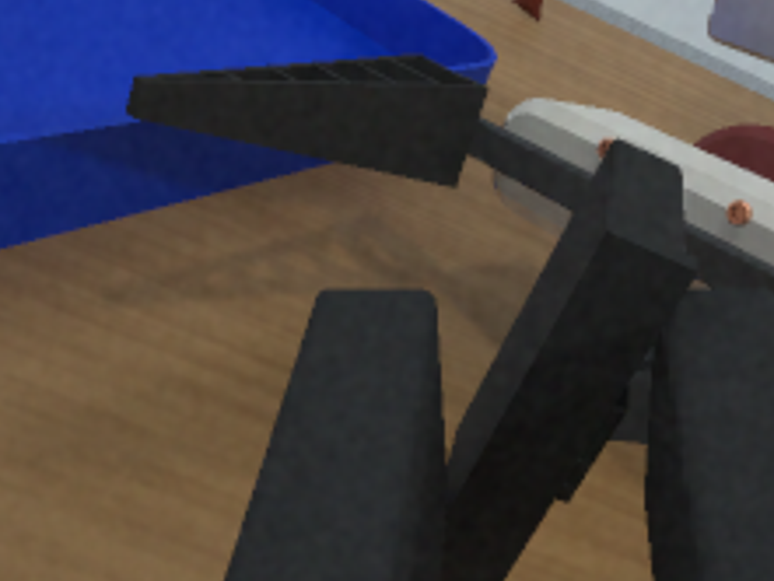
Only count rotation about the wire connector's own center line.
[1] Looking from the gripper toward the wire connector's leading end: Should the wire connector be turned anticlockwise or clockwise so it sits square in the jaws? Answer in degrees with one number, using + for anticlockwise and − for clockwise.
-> +24.5

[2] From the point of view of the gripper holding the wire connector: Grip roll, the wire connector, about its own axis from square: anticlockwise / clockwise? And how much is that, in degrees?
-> clockwise, 24.5 degrees

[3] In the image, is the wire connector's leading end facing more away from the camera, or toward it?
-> away
